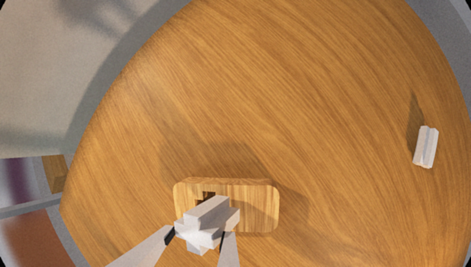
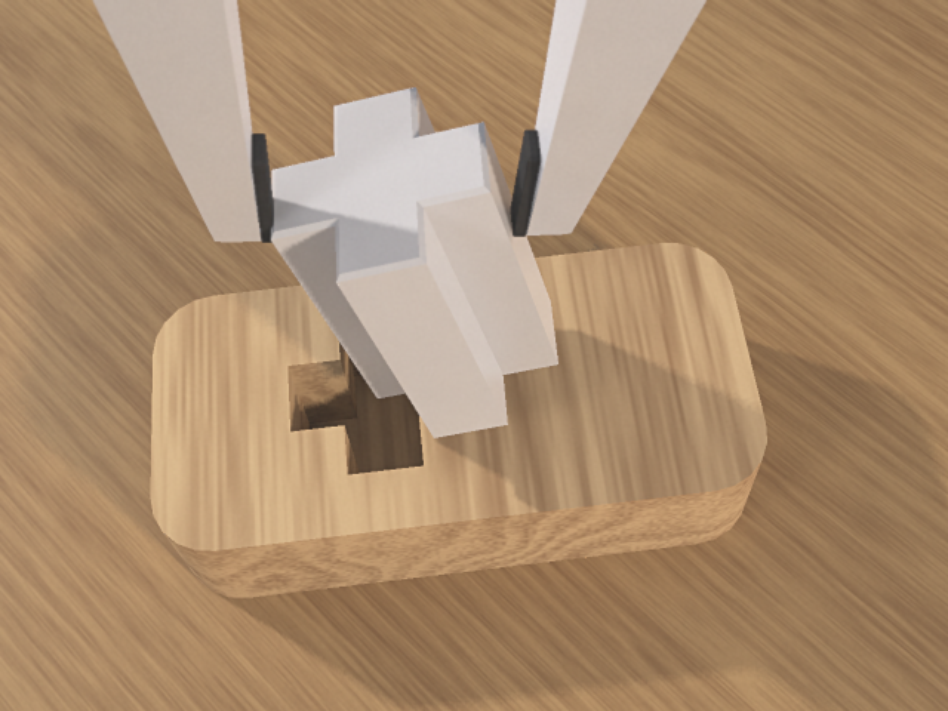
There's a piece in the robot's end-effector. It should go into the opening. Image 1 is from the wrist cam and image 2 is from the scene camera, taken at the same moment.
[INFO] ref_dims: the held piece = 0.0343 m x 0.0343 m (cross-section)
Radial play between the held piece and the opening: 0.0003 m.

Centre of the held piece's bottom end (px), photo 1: (223, 211)
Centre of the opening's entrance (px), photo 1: (210, 206)
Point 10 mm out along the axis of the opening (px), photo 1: (206, 210)
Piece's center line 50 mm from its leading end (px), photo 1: (194, 234)
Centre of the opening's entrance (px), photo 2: (378, 387)
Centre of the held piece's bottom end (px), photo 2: (465, 352)
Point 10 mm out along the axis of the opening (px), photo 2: (372, 363)
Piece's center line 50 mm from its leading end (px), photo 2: (383, 191)
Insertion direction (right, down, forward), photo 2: [0.05, 0.48, 0.88]
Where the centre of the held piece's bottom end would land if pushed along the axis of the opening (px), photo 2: (468, 376)
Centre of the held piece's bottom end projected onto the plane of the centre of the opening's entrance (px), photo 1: (225, 207)
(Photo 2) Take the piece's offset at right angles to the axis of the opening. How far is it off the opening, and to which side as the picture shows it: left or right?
17.3 mm to the right
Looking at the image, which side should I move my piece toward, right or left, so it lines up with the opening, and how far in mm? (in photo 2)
Left, 17.3 mm
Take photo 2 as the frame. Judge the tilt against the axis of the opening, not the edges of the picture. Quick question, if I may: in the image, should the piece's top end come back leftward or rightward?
It should come back 11° rightward.
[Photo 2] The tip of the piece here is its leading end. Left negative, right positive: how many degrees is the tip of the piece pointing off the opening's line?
11°
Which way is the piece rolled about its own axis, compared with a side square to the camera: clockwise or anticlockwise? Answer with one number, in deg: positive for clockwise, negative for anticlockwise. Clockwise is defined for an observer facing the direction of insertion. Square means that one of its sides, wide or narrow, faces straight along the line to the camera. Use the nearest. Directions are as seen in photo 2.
19
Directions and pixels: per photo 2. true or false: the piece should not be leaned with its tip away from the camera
false
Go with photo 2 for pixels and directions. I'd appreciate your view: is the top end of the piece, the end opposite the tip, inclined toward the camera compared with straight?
No
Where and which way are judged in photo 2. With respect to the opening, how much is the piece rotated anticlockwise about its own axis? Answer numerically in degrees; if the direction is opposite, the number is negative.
-2
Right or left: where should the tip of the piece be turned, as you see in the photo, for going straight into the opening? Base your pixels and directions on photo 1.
left
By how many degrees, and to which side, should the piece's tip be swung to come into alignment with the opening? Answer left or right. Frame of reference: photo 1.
11 degrees, left
